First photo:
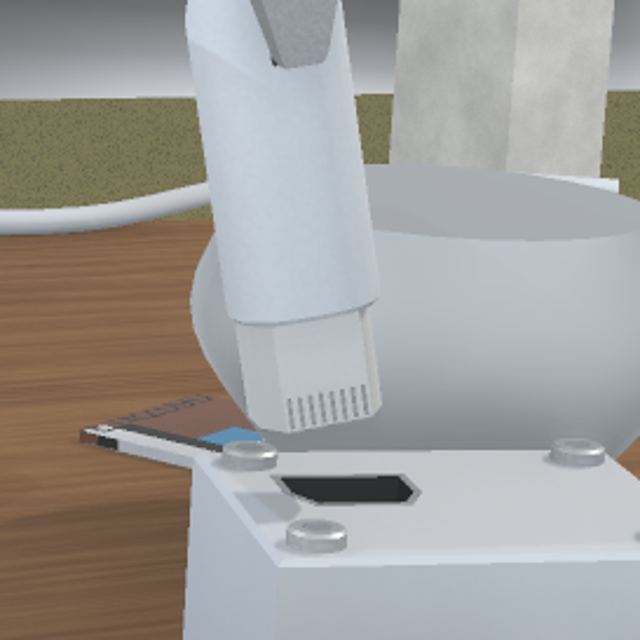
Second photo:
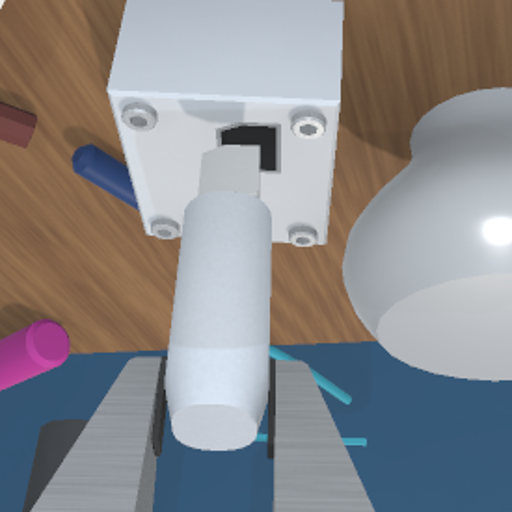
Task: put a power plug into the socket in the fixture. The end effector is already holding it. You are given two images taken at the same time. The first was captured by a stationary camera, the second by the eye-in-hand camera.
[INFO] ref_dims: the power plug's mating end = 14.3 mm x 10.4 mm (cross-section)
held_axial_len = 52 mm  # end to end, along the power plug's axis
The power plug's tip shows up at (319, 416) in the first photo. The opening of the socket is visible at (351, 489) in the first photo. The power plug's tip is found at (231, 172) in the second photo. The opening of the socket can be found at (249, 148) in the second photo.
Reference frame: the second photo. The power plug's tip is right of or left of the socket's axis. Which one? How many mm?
left, 2.8 mm

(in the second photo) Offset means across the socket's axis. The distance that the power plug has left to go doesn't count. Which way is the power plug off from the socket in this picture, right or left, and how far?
Left, 2.8 mm

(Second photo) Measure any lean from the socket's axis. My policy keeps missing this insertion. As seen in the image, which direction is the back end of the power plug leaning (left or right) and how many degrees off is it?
Right, 2 degrees

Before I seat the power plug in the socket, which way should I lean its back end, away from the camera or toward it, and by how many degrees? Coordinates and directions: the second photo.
Away from the camera, by 11 degrees.

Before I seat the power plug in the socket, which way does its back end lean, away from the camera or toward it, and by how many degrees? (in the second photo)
Toward the camera, by 11 degrees.

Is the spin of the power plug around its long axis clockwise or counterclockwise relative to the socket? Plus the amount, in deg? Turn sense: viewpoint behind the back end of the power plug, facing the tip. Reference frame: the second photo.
clockwise, 1°

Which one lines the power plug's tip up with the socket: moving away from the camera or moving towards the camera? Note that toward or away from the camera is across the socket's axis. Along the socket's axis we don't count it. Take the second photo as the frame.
away

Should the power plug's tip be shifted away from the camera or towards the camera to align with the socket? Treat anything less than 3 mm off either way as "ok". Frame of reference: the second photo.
away
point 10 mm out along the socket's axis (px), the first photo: (356, 405)
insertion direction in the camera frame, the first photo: [-0.07, 0.98, 0.20]
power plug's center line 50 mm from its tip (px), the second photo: (215, 412)
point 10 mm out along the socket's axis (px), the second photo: (244, 190)
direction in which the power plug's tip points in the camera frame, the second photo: [0.02, -0.74, 0.67]
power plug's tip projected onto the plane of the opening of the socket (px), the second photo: (236, 132)
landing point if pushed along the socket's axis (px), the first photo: (314, 496)

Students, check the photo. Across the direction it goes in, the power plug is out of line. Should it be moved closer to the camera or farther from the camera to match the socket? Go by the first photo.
Farther
